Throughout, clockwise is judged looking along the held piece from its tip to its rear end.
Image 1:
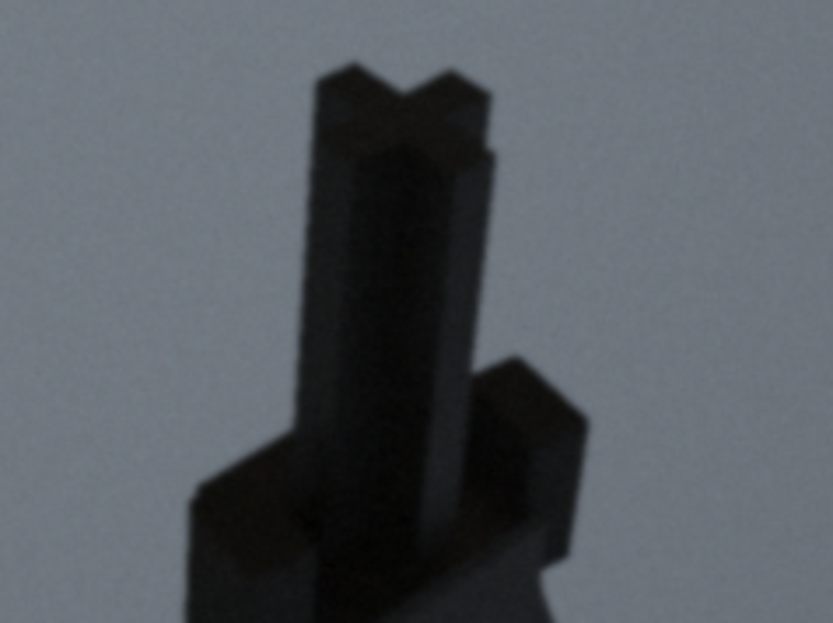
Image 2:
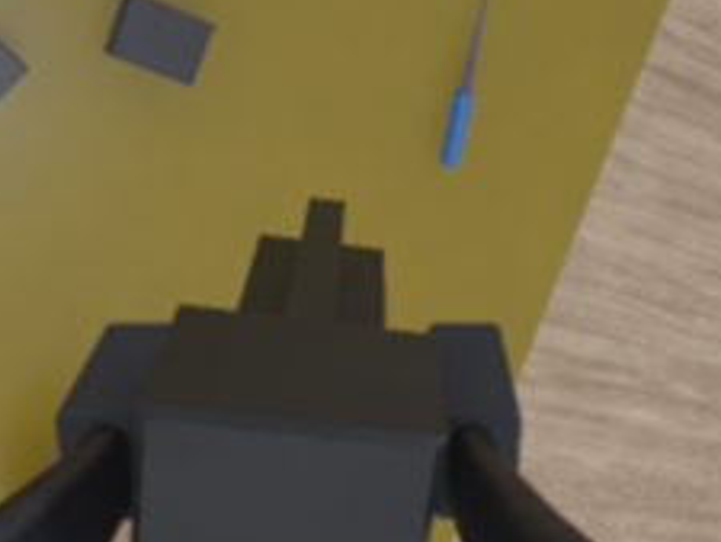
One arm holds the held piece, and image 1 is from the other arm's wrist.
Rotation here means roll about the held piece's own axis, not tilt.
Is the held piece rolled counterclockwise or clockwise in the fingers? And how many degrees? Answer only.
8° counterclockwise
